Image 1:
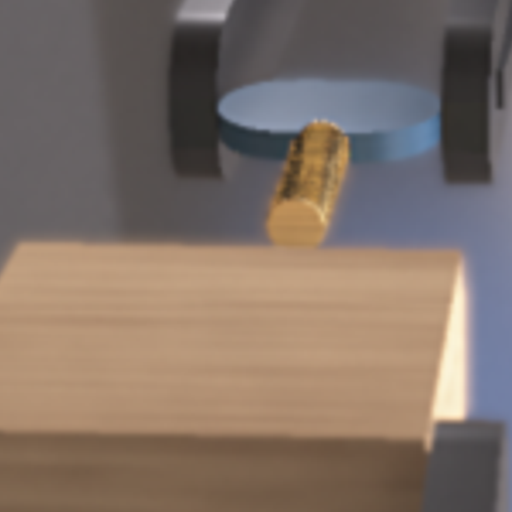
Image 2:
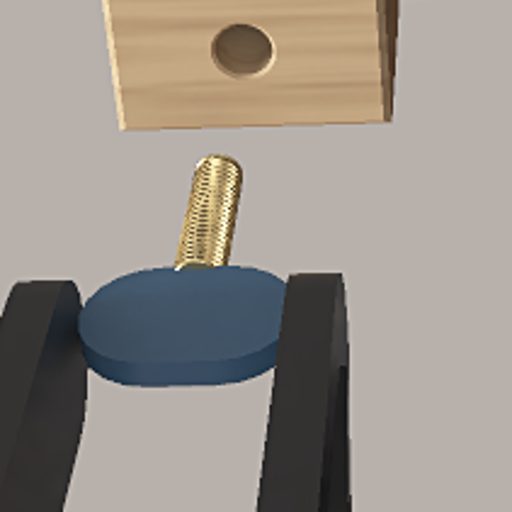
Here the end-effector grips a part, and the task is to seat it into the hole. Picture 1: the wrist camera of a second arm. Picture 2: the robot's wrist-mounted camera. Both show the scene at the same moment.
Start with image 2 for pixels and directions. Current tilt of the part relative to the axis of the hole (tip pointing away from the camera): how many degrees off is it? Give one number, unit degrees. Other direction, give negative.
0

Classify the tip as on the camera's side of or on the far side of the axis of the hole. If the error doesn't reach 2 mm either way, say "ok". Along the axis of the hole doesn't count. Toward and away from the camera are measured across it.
ok
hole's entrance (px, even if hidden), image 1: [252, 355]
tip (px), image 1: [295, 226]
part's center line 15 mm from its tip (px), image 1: [323, 143]
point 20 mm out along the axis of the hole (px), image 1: [296, 222]
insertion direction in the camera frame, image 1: [-0.02, 0.32, -0.95]
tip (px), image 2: [219, 173]
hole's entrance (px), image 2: [243, 51]
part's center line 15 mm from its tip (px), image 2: [196, 288]
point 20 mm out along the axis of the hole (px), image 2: [218, 178]
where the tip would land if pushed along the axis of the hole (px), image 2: [243, 51]
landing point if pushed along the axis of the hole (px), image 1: [252, 355]
